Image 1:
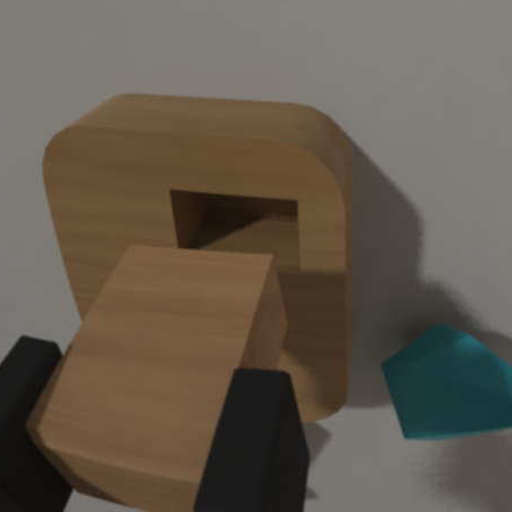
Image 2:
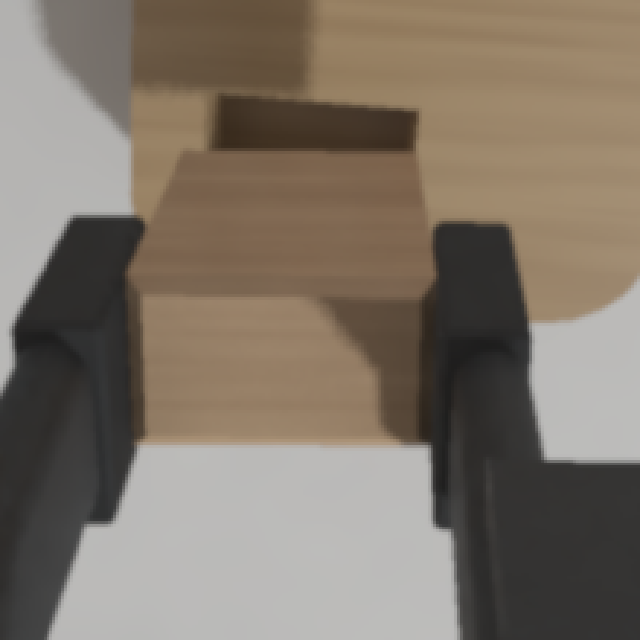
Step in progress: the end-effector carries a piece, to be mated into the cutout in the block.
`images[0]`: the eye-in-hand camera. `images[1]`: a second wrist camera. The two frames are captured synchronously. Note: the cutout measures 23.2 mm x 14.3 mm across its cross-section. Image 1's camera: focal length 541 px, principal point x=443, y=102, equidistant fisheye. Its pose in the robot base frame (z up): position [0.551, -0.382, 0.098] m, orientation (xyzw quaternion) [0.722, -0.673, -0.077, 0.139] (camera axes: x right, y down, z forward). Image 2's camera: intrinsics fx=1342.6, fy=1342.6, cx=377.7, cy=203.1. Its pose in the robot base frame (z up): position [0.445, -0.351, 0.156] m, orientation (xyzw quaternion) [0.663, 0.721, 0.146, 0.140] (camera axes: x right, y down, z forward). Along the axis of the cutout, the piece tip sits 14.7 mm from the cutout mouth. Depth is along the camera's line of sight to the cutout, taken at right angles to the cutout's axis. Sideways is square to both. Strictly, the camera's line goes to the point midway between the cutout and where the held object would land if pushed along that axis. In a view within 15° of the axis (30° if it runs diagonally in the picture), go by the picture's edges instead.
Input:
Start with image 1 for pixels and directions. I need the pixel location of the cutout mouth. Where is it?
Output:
x=234, y=231
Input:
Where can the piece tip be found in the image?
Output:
x=210, y=280
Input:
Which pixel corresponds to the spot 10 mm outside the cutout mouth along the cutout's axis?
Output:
x=218, y=263
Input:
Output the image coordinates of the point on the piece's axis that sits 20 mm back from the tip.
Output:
x=169, y=382
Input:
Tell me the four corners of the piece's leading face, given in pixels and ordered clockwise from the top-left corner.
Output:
x=142, y=246, x=268, y=255, x=280, y=312, x=162, y=301
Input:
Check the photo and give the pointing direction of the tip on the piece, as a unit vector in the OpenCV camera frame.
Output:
[-0.05, -0.40, 0.92]
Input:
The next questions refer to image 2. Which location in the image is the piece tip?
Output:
x=300, y=215
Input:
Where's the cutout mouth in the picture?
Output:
x=308, y=162
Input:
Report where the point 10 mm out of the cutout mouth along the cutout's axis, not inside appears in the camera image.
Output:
x=303, y=198
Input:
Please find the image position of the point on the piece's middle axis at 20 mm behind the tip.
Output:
x=291, y=289
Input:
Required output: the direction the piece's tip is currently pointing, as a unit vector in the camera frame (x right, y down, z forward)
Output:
[-0.02, -0.31, 0.95]
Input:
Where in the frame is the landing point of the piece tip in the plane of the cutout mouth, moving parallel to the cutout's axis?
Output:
x=308, y=161
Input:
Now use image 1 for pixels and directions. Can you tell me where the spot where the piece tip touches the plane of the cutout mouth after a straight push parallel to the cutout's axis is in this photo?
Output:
x=234, y=231
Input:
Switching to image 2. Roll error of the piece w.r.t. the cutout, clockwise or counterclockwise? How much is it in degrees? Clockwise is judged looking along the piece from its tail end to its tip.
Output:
4° counterclockwise
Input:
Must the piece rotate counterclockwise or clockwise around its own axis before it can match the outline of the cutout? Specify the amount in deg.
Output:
4° clockwise
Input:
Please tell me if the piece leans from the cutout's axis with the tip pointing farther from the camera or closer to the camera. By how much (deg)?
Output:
6° farther
